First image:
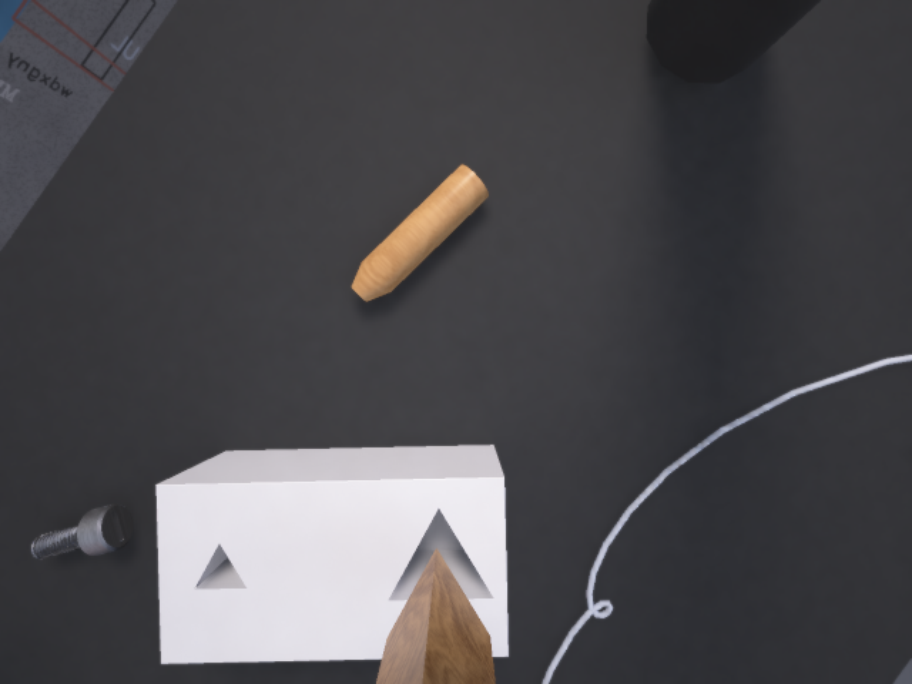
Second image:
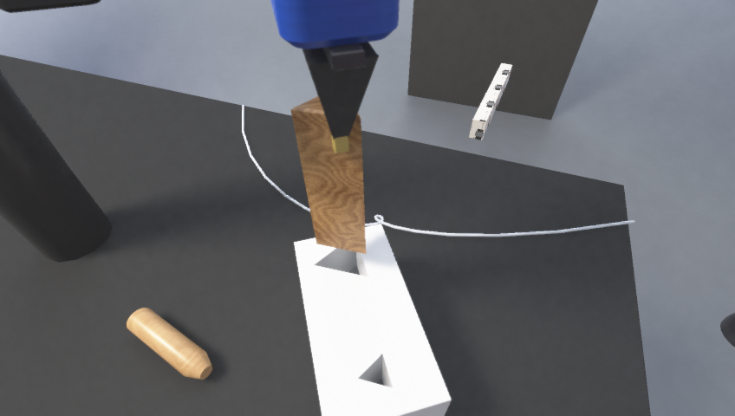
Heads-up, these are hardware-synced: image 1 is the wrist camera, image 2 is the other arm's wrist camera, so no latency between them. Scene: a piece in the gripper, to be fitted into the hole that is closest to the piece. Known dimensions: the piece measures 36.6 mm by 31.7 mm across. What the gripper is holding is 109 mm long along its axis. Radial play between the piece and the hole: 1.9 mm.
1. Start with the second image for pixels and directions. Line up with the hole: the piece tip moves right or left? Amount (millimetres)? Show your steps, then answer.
Tip at (345, 238), hole at (345, 257)
Gap along the axis ≈ 22.3 mm
Pushed straight in, it lands at (347, 257)
Its miss has a component of 1.9 px right
Scale that way ≈ 1.3 px/mm
Offset = 1.9 / 1.3 = 1.5 mm
Final answer: Left, 1.5 mm
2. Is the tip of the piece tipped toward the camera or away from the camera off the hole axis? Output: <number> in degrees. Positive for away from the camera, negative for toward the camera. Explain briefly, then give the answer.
If it were straight, the piece would be seen about 40° from end-on
It's seen about 40° from end-on
Its rear end leans 40 - 40 = 0°
Final answer: 0
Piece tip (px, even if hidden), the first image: (438, 605)
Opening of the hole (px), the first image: (440, 569)
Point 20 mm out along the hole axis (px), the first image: (438, 597)
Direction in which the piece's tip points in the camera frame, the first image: [0.00, -0.01, 1.00]
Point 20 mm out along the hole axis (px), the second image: (343, 241)
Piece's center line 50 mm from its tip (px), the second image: (340, 187)
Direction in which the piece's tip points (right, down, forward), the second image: [0.03, 0.69, 0.72]
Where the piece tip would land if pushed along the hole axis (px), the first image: (440, 572)
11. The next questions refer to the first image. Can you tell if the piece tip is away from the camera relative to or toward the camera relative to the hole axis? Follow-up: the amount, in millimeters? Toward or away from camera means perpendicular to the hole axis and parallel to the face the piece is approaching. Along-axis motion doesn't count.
Away, 1.5 mm
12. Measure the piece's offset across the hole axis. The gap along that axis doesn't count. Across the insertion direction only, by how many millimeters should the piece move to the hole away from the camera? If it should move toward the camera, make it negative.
-1.5 mm
